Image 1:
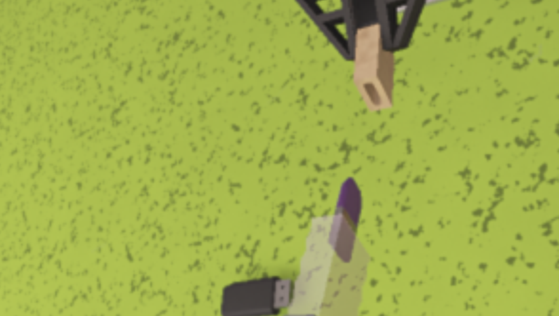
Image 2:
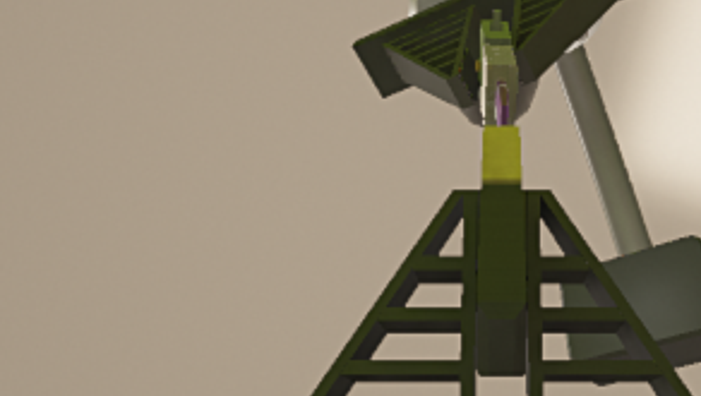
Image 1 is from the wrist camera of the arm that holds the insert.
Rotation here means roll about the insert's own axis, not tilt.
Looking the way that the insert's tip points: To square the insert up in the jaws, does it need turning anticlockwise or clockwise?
clockwise
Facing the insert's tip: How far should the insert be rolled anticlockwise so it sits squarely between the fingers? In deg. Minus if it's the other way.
27
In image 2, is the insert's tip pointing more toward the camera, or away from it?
toward
